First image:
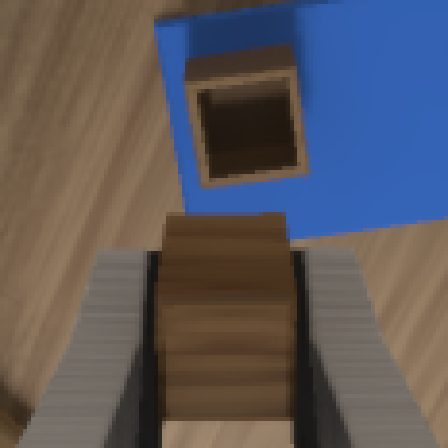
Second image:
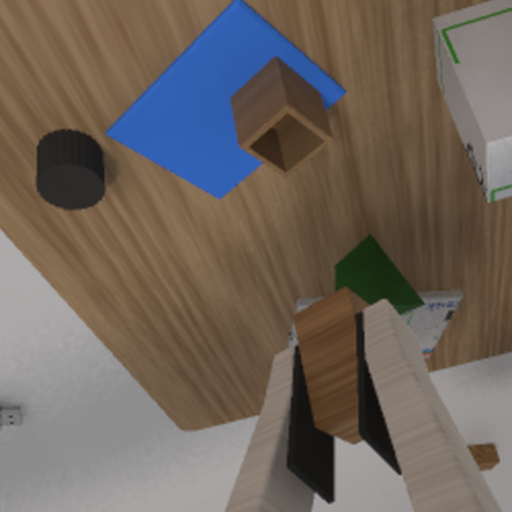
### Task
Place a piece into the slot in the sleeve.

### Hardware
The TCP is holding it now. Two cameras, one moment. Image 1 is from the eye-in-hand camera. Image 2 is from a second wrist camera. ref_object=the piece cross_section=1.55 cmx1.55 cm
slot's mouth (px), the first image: (247, 129)
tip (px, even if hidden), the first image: (225, 267)
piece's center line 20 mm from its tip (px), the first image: (226, 323)
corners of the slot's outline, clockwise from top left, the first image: (195, 90), (287, 77), (298, 166), (209, 179)
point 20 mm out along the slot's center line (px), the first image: (250, 158)
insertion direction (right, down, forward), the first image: [0.00, -0.36, 0.93]
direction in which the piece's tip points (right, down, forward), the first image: [0.00, -0.36, 0.93]
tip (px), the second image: (335, 310)
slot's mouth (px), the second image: (287, 144)
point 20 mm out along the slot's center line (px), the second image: (298, 193)
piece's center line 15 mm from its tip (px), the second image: (348, 362)
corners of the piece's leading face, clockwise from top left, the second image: (297, 312), (344, 286), (372, 309), (327, 332)
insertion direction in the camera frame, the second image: [-0.20, -0.85, 0.49]
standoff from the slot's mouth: 63.9 mm
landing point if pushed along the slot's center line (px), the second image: (291, 130)
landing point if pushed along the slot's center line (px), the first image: (224, 147)
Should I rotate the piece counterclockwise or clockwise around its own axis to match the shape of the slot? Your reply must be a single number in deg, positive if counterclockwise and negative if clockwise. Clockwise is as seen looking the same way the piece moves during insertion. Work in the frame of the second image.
8
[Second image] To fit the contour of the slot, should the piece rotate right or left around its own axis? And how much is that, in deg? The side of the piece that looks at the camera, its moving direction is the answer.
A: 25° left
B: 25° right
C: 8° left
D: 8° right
C
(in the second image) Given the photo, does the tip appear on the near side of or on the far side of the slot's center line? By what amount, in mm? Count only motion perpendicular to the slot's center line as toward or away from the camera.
4.7 mm to the near side
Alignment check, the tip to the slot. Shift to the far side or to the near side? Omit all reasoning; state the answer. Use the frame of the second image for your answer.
far side
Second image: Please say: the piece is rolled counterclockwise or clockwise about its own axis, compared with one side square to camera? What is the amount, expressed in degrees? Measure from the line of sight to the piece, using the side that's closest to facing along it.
25° counterclockwise
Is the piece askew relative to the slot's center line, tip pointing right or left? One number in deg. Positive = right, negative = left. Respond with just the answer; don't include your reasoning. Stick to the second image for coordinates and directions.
0
